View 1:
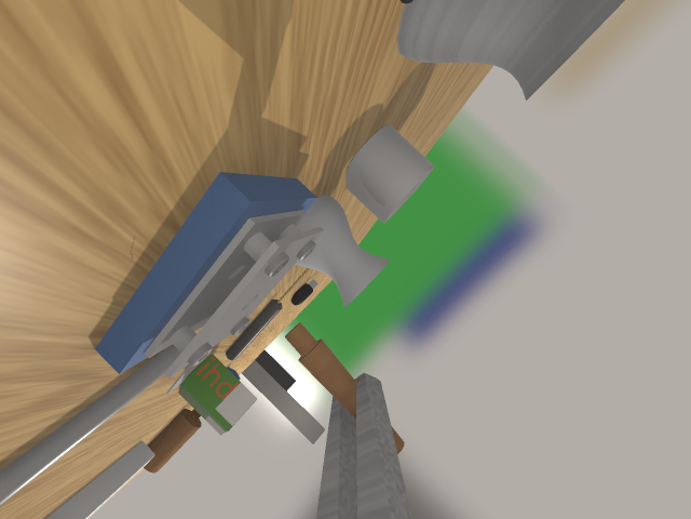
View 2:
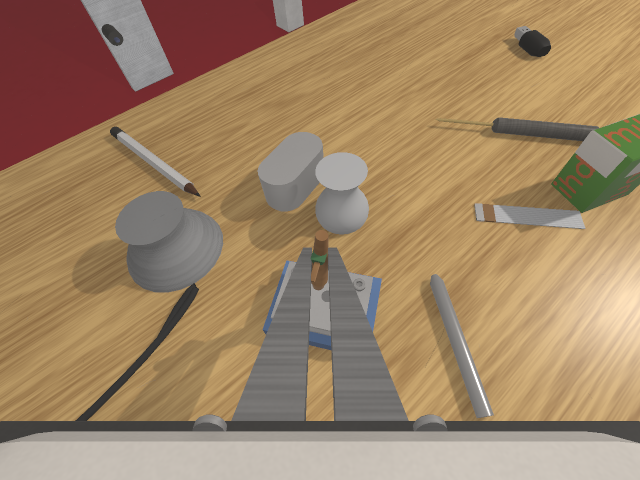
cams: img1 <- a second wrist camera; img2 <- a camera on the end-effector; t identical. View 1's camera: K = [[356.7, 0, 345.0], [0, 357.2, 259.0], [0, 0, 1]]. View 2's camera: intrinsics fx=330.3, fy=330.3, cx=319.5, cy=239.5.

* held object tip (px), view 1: [292, 329]
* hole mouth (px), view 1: [250, 302]
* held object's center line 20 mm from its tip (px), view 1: [348, 392]
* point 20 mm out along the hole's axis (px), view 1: [309, 359]
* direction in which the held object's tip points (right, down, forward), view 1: [-0.66, -0.75, -0.01]
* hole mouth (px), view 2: [327, 296]
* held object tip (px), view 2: [318, 285]
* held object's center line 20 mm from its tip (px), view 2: [319, 262]
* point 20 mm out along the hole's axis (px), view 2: [325, 276]
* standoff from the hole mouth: 0.012 m
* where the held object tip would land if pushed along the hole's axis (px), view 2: [320, 296]
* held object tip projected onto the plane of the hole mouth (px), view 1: [256, 294]
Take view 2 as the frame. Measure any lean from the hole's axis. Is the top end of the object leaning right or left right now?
Right
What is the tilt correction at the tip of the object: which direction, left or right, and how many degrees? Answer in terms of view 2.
Right, 6°
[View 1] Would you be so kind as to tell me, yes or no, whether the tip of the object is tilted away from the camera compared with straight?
No
